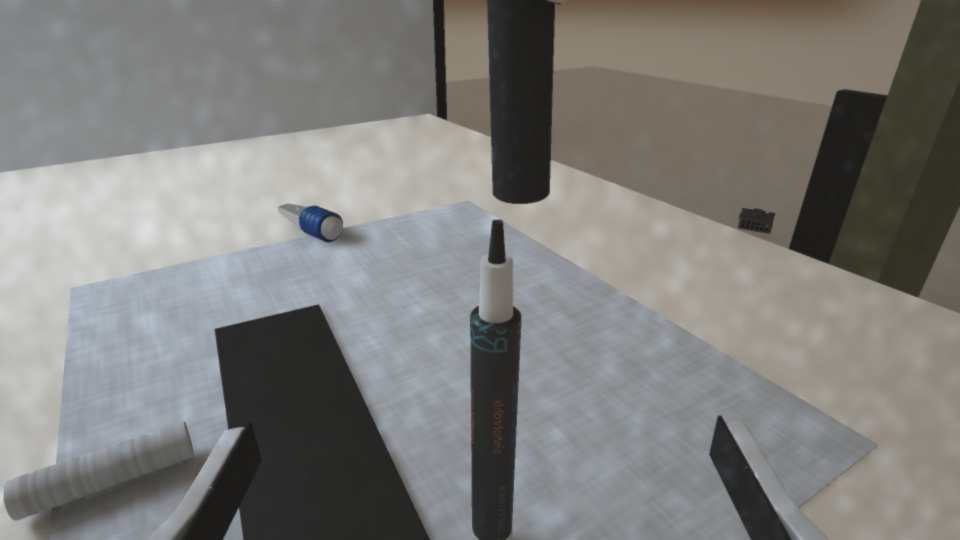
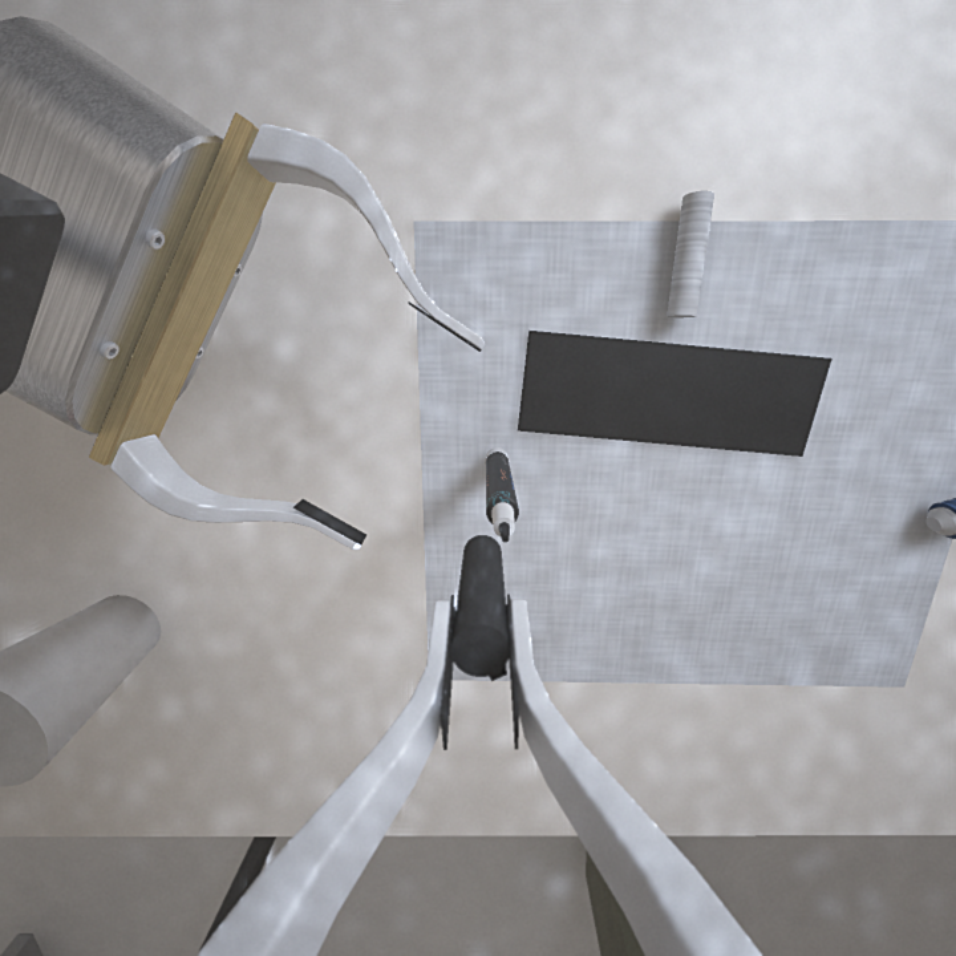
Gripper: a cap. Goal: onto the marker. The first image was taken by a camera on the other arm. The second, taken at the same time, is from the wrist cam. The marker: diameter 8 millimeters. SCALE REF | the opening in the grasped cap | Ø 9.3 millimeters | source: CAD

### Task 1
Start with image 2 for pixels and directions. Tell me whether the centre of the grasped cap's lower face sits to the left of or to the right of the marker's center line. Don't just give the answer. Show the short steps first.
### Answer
Leading end at x=482, y=552, marker at x=505, y=539
Gap along the axis ≈ 8.4 mm
Pushed straight on, it lands at x=482, y=540
Its miss has a component of 22.8 px to the left
Scale that way ≈ 3.18 px/mm
Offset = 22.8 / 3.18 = 7.2 mm
Answer: Left
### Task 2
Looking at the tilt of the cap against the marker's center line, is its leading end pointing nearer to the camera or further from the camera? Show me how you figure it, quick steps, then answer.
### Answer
Leading end at x=482, y=552
30 mm back along its center line: x=481, y=603
If it were straight, that would be at x=481, y=609
The difference has a component of 5.5 px nearer to the camera
At about 3.84 px/mm, that's 5.5 / 3.84 = 1.4 mm
Its rear end leans asin(1.4 / 30) = 3° that way, so its leading end points further from the camera
Answer: Further
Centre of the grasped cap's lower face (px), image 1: x=521, y=193
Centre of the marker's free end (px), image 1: x=497, y=221
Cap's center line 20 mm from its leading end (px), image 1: x=521, y=88
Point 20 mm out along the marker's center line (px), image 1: x=499, y=127
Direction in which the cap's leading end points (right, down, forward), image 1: [0.04, 0.86, 0.50]
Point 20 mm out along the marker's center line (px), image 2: x=508, y=569
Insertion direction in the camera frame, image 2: [0.02, -0.27, 0.96]
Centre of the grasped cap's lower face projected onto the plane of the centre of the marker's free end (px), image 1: x=519, y=232
